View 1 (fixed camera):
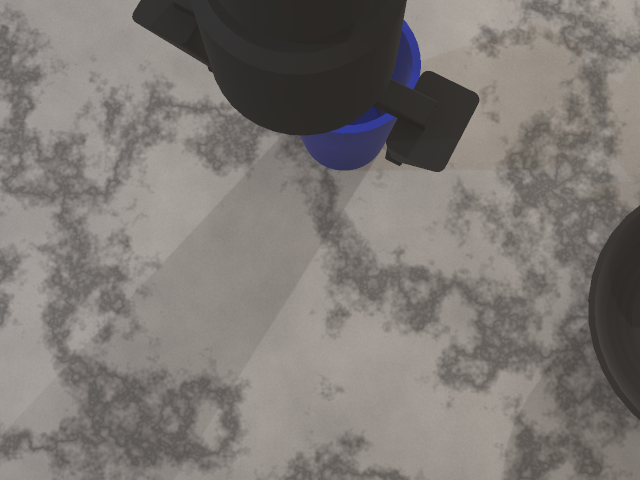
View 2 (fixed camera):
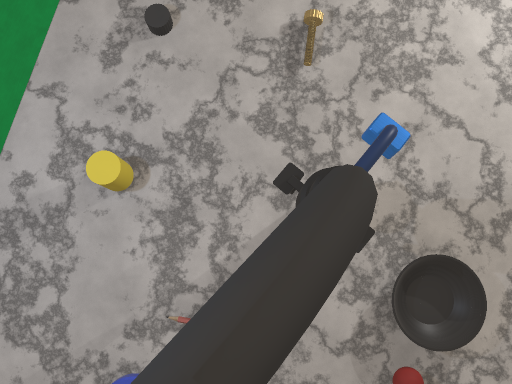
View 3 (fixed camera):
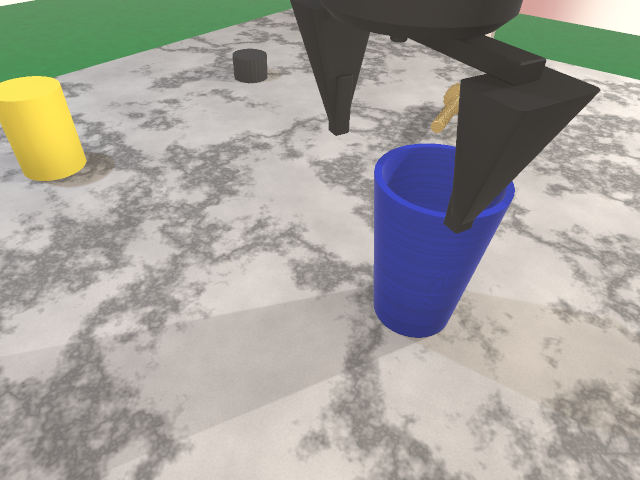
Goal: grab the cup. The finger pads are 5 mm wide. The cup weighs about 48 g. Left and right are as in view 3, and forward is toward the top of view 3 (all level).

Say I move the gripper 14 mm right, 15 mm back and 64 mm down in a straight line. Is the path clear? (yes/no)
no
